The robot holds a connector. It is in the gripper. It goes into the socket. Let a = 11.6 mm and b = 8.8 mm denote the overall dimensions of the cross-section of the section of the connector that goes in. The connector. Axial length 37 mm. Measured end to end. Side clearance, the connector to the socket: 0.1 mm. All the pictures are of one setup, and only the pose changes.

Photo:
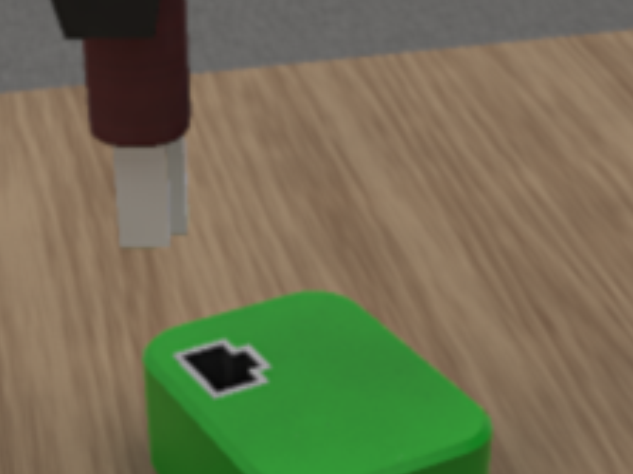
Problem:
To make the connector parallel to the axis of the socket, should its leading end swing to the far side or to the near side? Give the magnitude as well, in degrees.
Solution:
Near side, 1°

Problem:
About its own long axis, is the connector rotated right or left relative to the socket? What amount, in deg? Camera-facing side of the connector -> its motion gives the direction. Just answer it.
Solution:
Left, 28°

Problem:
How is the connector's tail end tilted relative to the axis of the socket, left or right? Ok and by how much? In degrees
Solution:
Right, 1°
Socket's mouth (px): [219, 368]
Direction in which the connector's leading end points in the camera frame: [0.02, 0.79, 0.62]

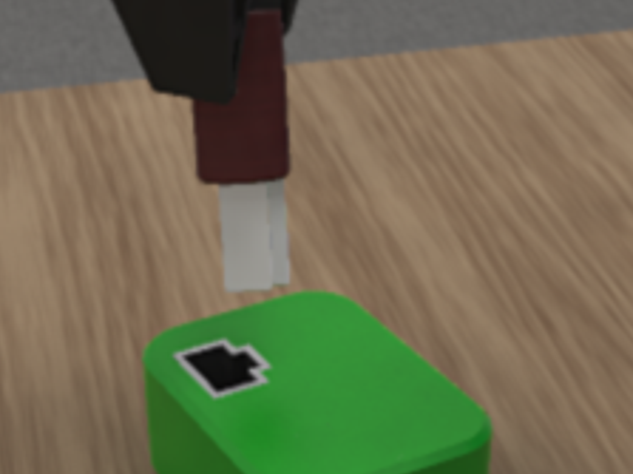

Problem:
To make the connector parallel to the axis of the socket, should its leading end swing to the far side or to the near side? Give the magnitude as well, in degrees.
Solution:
Far side, 17°

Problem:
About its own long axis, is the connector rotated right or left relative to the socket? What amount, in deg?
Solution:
Left, 29°

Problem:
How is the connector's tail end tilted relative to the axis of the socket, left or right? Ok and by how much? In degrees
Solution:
Left, 1°
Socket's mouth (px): [219, 368]
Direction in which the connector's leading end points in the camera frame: [0.06, 0.94, 0.33]

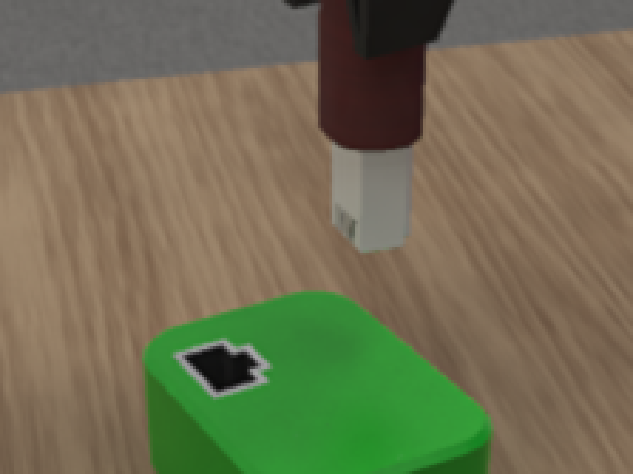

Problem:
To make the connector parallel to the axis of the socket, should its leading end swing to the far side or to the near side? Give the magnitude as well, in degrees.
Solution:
Far side, 4°

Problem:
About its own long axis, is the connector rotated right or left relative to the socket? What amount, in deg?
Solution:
Left, 9°

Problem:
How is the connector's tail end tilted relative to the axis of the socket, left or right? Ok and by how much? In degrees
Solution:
Right, 1°
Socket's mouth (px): [219, 368]
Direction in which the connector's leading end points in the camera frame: [0.02, 0.84, 0.54]

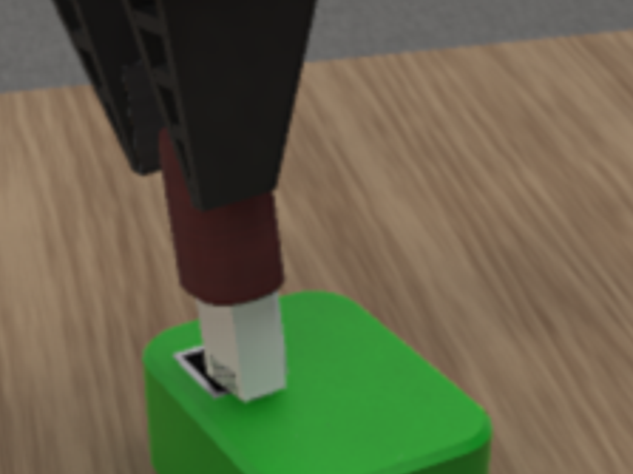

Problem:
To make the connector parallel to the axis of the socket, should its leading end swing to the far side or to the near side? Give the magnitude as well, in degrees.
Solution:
Far side, 6°

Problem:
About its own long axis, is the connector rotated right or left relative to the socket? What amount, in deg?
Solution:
Right, 1°

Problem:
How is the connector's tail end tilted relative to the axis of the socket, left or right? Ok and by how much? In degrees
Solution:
Left, 6°
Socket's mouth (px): [219, 368]
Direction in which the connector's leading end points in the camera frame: [0.13, 0.85, 0.51]

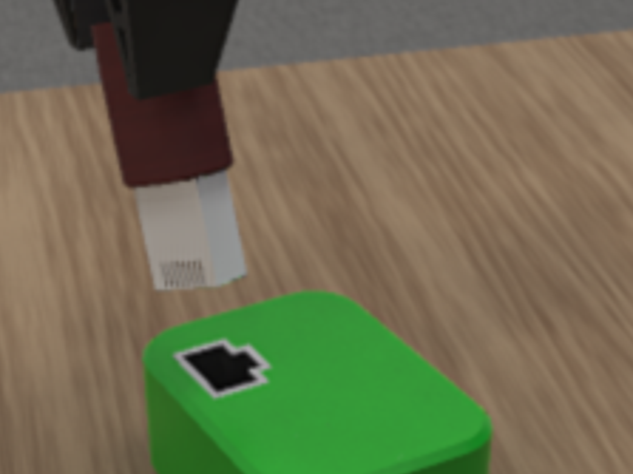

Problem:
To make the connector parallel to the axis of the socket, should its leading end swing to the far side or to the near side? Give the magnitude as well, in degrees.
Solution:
Far side, 19°

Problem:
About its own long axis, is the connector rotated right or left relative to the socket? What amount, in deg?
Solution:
Right, 26°

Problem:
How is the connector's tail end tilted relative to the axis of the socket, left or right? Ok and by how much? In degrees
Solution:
Left, 9°
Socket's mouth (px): [219, 368]
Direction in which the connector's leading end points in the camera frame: [0.20, 0.93, 0.30]

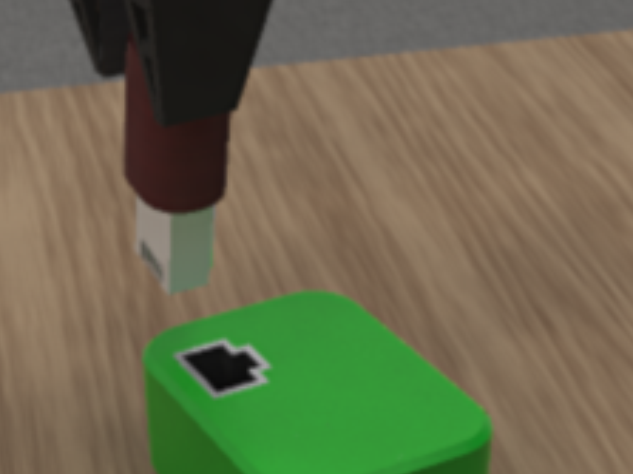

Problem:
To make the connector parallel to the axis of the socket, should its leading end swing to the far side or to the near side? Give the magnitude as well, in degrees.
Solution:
Near side, 9°

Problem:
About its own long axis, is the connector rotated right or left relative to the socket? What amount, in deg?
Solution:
0°

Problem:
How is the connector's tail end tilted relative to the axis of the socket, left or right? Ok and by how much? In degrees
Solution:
Right, 5°
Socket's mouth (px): [219, 368]
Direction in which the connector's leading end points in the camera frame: [-0.06, 0.69, 0.72]

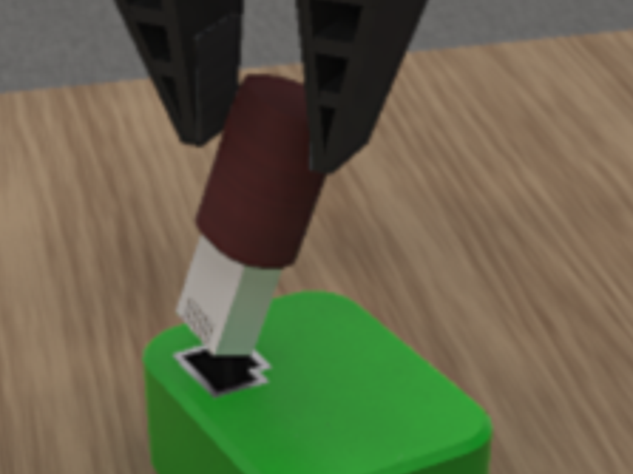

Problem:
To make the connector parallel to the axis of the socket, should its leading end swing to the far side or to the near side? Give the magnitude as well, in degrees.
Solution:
Far side, 2°

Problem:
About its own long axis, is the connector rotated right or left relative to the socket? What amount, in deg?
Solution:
Right, 3°

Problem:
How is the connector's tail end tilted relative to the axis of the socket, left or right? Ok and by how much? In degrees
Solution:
Right, 19°
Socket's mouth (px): [219, 368]
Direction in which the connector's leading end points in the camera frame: [-0.30, 0.79, 0.54]

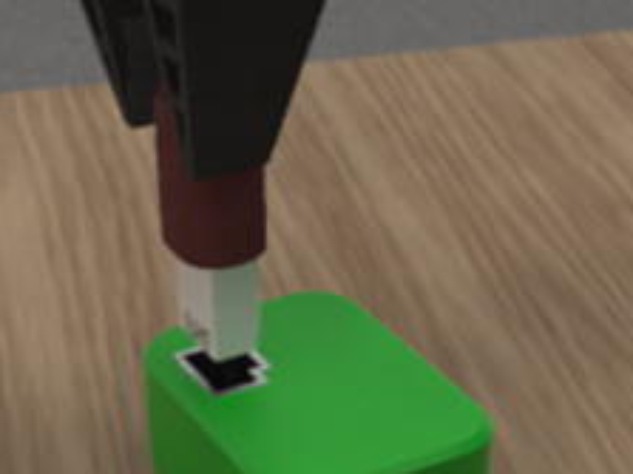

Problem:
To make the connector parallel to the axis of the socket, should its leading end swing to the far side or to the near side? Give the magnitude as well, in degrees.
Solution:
0°

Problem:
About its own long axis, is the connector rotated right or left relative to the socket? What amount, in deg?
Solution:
0°

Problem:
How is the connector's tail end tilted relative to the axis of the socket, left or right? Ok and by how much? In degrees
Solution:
0°
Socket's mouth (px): [219, 368]
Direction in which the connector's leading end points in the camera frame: [0.03, 0.80, 0.60]
